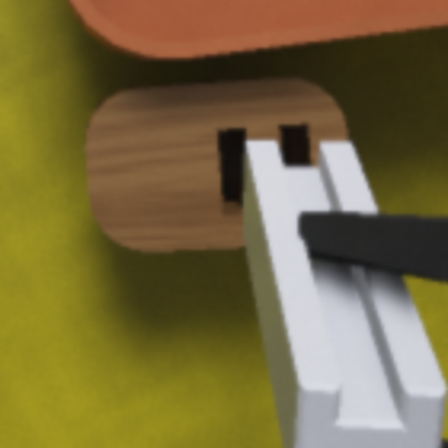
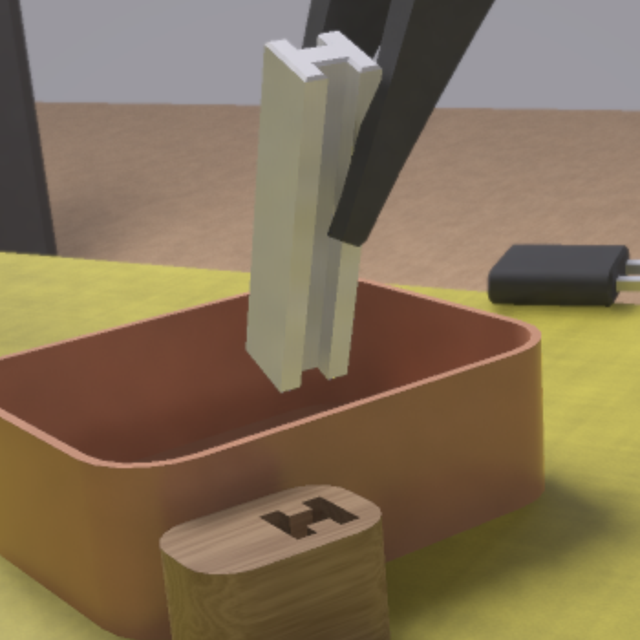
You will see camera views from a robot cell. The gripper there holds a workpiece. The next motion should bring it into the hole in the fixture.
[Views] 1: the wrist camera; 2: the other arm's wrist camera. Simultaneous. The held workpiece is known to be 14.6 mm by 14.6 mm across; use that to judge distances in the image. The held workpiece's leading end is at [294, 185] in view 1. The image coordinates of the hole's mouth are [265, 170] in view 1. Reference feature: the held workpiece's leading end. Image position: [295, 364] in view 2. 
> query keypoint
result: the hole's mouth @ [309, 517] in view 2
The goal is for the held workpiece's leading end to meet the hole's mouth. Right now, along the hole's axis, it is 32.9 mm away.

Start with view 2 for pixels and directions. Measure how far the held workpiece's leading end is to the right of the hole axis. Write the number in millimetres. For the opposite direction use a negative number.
0.1
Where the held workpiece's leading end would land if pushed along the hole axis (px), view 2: [309, 517]
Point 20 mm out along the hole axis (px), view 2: [300, 425]
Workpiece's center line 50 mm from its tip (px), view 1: [346, 368]
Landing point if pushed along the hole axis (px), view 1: [266, 170]
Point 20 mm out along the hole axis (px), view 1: [281, 178]
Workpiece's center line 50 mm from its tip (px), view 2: [316, 135]
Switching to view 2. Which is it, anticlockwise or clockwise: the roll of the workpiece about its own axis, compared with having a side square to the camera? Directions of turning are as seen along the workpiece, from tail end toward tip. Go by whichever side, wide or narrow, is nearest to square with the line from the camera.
Anticlockwise
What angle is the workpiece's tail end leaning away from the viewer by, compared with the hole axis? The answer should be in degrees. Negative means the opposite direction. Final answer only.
-19
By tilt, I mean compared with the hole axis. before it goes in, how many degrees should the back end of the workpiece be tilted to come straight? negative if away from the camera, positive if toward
-19°
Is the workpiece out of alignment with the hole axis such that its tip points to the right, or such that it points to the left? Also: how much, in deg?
Left, 8°
